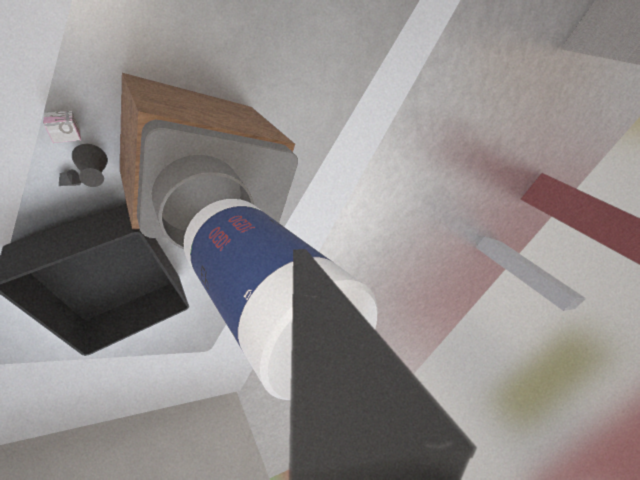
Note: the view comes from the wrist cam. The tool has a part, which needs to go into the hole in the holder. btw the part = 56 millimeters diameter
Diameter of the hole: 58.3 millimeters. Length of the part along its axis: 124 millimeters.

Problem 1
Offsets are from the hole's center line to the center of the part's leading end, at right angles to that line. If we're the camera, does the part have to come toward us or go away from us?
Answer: toward us
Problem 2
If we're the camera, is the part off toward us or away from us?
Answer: away from us
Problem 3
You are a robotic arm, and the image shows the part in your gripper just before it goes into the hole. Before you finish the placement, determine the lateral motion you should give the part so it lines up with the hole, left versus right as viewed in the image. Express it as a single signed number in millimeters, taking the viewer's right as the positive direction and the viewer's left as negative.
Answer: -3.1 mm
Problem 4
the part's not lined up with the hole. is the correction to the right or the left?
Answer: to the left
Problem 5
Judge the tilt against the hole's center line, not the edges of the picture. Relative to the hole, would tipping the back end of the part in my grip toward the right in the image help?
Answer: No
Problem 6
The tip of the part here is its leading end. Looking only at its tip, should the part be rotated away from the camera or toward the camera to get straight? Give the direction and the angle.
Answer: Toward the camera, 11°
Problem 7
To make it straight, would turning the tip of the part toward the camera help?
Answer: Yes
